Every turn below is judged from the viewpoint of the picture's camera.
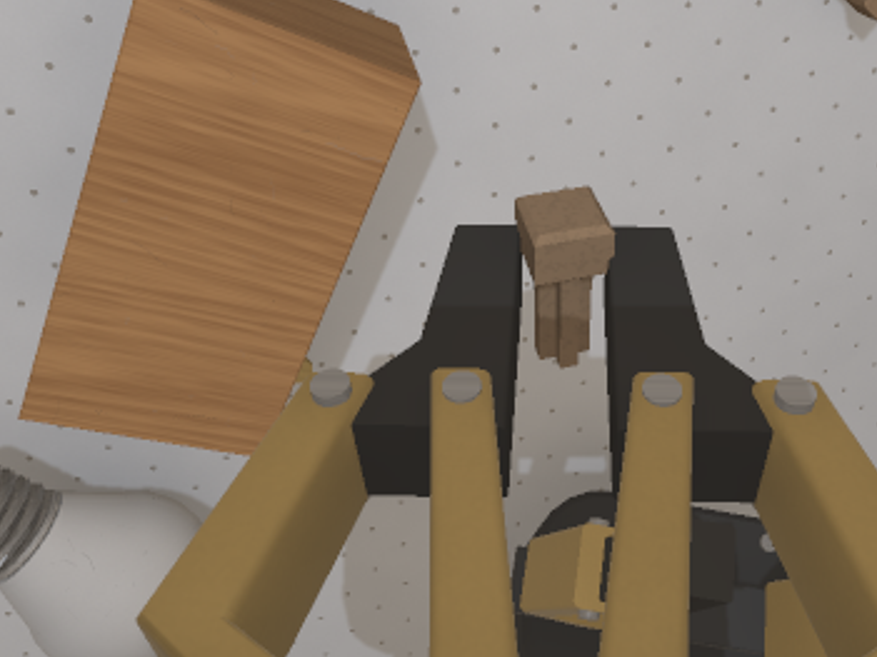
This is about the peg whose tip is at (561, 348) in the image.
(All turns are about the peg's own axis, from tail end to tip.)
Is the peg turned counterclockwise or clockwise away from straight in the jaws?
counterclockwise
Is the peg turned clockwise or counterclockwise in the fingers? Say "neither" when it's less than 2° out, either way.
counterclockwise
